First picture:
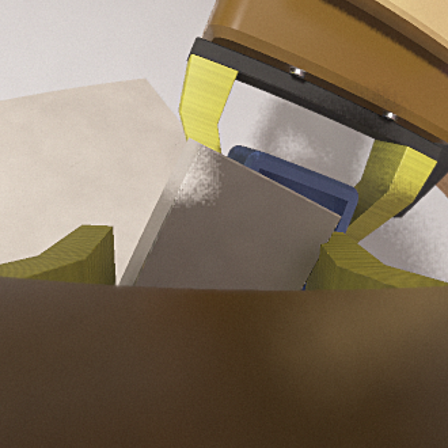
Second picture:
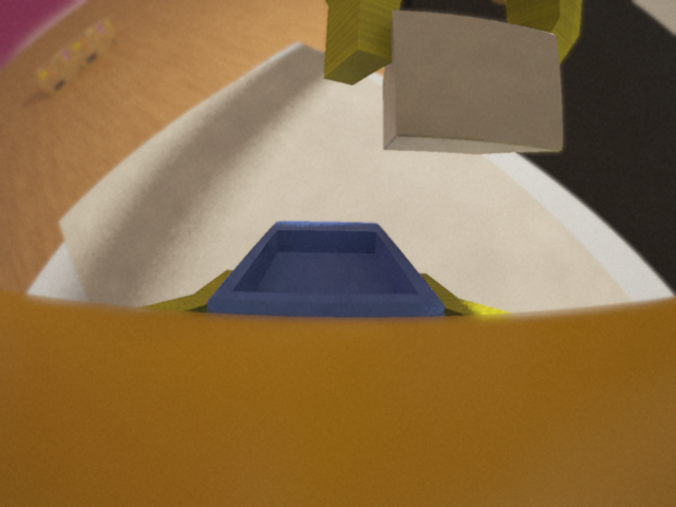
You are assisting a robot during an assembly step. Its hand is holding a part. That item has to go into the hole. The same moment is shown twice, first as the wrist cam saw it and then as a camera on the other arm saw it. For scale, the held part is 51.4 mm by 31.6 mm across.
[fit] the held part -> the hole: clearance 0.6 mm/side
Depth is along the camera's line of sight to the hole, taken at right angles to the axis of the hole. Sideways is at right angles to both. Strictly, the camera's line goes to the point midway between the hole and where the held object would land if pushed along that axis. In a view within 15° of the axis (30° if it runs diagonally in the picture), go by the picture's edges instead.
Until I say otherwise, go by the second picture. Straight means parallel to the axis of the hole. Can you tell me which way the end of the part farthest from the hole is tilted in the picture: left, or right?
Left

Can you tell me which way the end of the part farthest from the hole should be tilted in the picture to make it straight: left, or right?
Right

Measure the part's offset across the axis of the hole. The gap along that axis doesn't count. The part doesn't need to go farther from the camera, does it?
No, it doesn't.

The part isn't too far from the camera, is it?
Yes, it is.

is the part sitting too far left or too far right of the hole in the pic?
too far right
